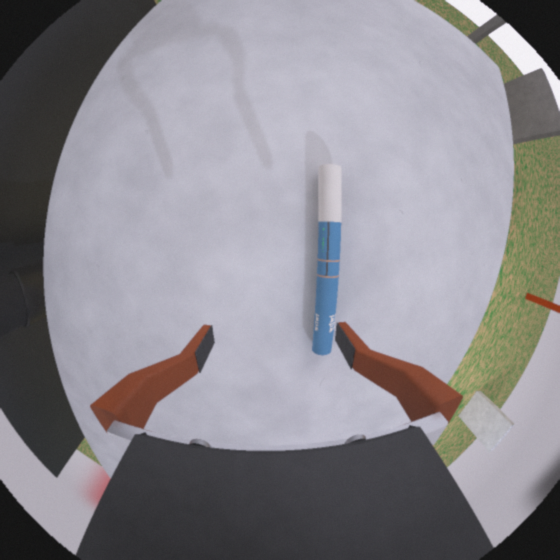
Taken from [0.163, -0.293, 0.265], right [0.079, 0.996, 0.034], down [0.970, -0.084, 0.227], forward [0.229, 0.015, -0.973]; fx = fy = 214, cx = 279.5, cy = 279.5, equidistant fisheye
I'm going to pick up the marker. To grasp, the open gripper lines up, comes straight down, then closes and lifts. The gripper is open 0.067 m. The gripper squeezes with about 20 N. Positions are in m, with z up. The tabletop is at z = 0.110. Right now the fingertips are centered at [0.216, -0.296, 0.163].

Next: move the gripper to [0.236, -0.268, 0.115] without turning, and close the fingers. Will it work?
Yes.

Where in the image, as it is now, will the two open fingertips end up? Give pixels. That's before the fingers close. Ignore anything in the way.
[269, 326] and [352, 322]

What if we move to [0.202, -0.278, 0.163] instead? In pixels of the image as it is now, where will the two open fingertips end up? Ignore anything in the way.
[242, 306] and [367, 302]

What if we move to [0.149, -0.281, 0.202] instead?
[196, 187] and [404, 192]

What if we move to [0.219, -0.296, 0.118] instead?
[229, 309] and [319, 307]

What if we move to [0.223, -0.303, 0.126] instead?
[219, 319] and [312, 318]

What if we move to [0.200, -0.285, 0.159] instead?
[229, 301] and [353, 298]
